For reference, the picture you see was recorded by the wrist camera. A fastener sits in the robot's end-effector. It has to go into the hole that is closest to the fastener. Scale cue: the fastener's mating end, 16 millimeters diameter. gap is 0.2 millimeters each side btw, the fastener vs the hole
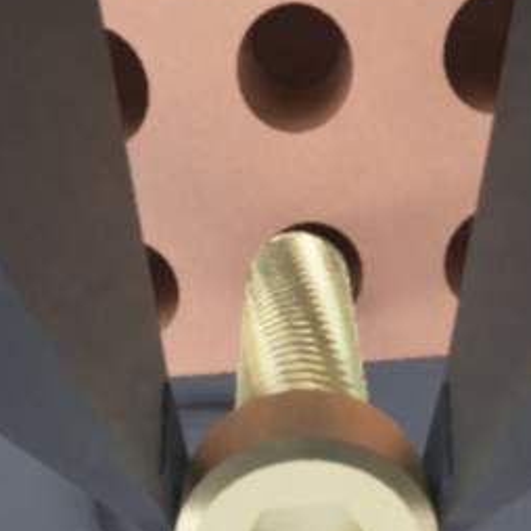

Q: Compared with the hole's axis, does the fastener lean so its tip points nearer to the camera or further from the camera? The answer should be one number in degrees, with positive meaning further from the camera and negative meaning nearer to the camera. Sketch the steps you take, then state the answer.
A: Tip at (297, 281)
50 mm back along its center line: (302, 430)
If it were straight, that would be at (293, 413)
The difference has a component of 16.9 px further from the camera
At about 8.11 px/mm, that's 16.9 / 8.11 = 2.1 mm
Its back end leans asin(2.1 / 50) = 2° that way, so its tip points nearer to the camera
Answer: -2

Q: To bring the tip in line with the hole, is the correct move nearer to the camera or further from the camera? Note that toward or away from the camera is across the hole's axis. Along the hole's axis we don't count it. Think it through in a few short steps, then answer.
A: Tip at (297, 281), hole at (310, 276)
Gap along the axis ≈ 0.5 mm
Pushed straight in, it lands at (297, 280)
Its miss has a component of 4.6 px further from the camera
Scale that way ≈ 6.48 px/mm
Offset = 4.6 / 6.48 = 0.7 mm
Answer: nearer

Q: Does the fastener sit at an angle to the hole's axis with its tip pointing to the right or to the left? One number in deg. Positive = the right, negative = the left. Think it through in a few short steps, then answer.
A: Tip at (297, 281)
50 mm back along its center line: (302, 430)
If it were straight, that would be at (293, 413)
The difference has a component of 8.6 px to the right
At about 8.76 px/mm, that's 8.6 / 8.76 = 1.0 mm
Its back end leans asin(1.0 / 50) = 1° that way, so its tip points to the left
Answer: -1
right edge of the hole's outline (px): (363, 276)
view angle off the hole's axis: 16 degrees
